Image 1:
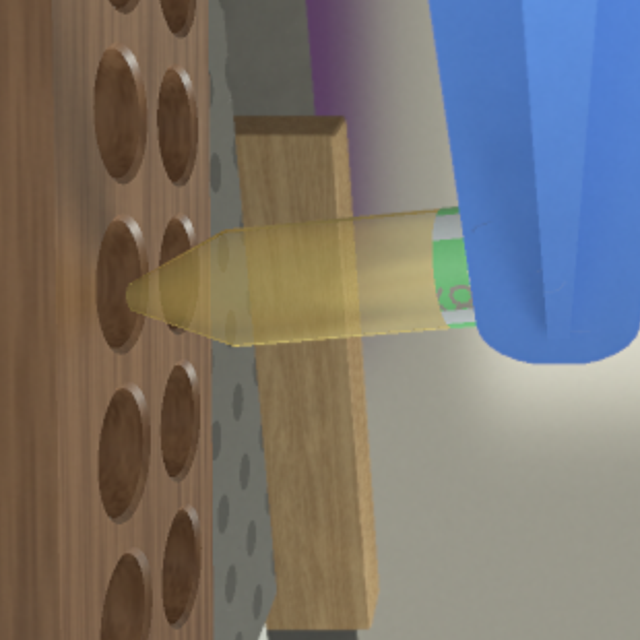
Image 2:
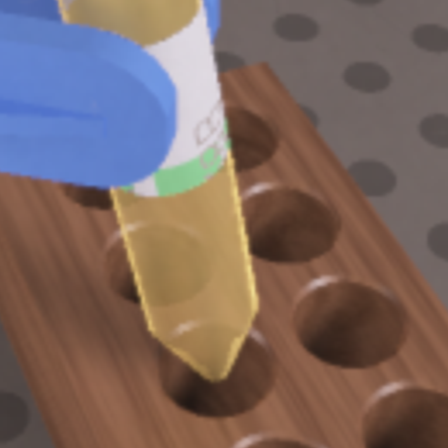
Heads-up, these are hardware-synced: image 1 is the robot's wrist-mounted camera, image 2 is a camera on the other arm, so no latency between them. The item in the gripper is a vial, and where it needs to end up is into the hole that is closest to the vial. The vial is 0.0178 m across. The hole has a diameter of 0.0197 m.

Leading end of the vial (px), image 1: (133, 296)
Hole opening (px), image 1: (124, 284)
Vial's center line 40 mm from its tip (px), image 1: (387, 273)
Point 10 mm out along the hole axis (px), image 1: (189, 284)
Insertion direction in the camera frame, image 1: [-1.00, 0.00, -0.02]
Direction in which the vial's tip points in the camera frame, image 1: [-0.99, 0.09, 0.12]
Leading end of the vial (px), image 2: (215, 370)
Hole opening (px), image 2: (215, 366)
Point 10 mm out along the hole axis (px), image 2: (216, 330)
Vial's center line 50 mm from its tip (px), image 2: (164, 148)
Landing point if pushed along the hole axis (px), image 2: (215, 376)
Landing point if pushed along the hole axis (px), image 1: (122, 296)

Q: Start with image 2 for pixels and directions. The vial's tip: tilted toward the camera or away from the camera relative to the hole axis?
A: Toward

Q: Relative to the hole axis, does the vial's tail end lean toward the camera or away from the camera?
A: Away

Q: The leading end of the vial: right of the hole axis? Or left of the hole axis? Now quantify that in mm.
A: Right, 0.1 mm

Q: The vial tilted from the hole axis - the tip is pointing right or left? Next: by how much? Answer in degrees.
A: Right, 10°

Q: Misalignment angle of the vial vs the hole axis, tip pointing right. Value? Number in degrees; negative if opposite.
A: +10

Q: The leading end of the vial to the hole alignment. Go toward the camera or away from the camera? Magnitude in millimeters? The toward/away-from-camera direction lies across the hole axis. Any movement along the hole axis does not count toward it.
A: Away, 2.1 mm

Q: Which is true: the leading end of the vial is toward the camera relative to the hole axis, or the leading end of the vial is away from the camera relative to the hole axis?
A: Toward

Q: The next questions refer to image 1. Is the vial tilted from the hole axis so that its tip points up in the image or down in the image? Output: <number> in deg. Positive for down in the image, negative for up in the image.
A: +5

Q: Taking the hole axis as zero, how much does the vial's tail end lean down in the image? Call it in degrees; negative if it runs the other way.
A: -5
